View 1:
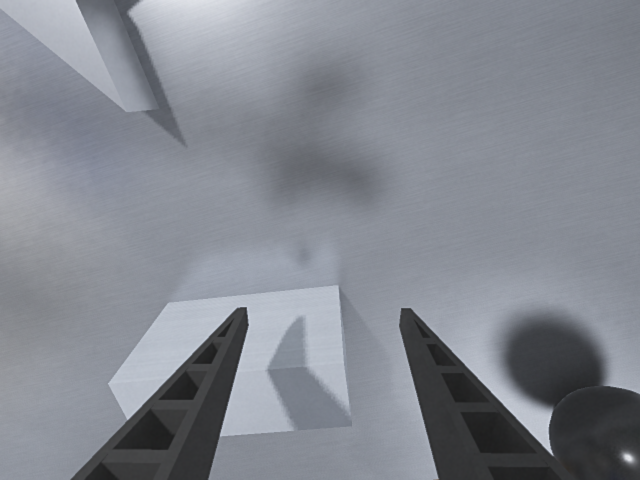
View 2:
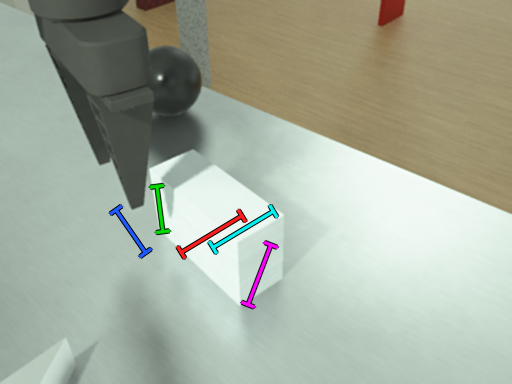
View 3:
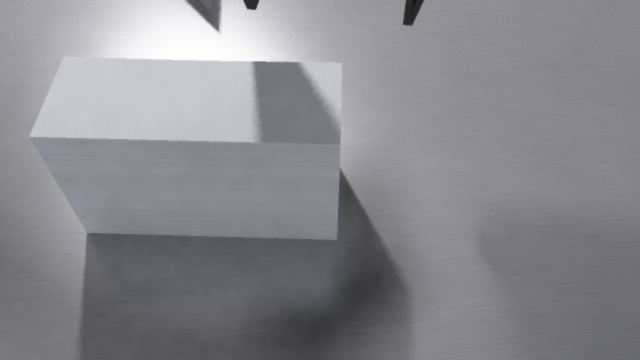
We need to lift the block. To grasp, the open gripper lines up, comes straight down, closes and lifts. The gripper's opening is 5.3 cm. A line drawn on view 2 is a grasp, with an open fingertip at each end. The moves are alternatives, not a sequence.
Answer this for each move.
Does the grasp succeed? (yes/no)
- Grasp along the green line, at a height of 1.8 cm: no
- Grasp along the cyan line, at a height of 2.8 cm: no
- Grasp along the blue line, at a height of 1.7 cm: no
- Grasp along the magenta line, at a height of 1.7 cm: no
